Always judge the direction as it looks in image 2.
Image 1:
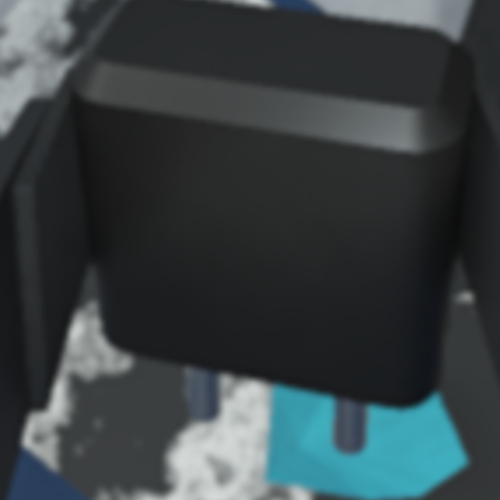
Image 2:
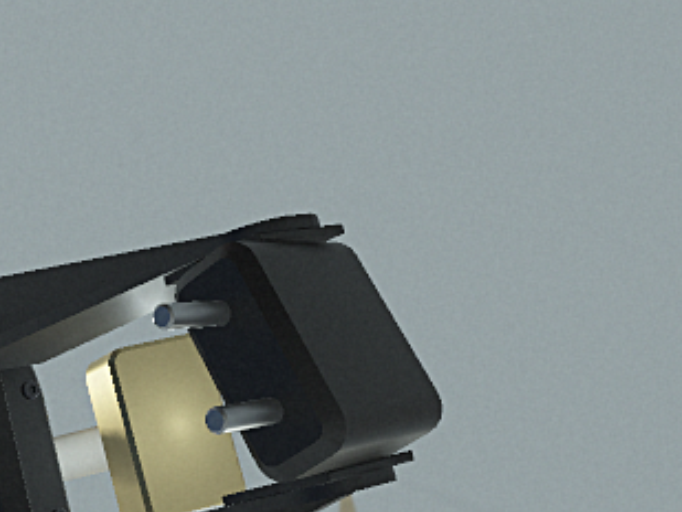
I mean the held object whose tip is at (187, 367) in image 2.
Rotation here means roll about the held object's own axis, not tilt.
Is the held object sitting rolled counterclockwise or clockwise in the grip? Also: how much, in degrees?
Counterclockwise, 15°
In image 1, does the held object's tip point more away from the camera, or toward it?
Away
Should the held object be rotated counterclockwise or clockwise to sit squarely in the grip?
Clockwise
